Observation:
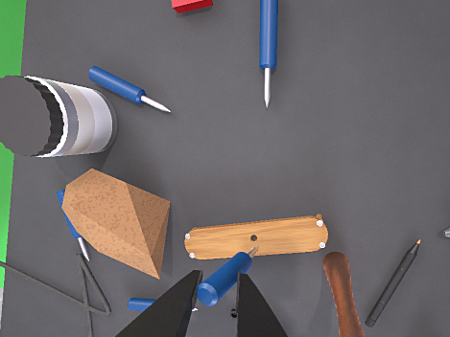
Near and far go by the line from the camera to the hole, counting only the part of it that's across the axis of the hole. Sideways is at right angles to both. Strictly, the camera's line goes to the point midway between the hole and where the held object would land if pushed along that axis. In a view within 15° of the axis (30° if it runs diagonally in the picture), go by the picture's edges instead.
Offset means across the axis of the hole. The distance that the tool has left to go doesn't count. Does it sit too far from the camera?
No.

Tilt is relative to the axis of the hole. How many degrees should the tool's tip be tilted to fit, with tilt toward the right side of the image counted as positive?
-11°

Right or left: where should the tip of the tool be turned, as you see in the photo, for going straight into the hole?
left

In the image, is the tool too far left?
No
